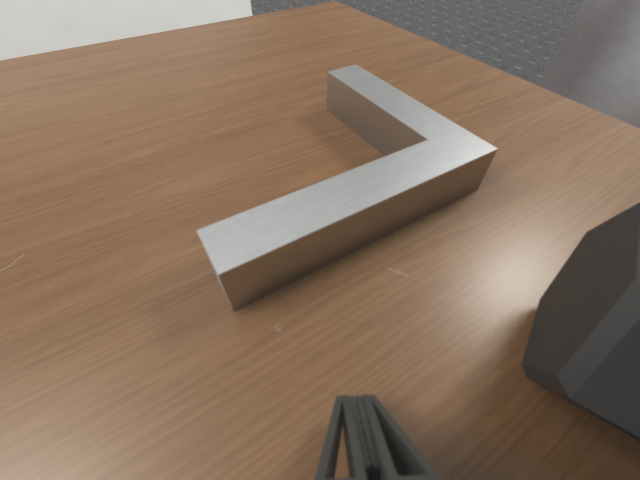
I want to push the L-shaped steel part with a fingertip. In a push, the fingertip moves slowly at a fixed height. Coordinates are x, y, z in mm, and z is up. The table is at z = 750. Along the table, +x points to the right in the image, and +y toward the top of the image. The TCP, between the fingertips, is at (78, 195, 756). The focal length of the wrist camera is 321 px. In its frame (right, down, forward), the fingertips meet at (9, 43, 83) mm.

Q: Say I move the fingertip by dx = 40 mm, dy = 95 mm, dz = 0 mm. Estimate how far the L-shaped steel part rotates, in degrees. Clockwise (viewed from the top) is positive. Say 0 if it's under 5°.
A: -9
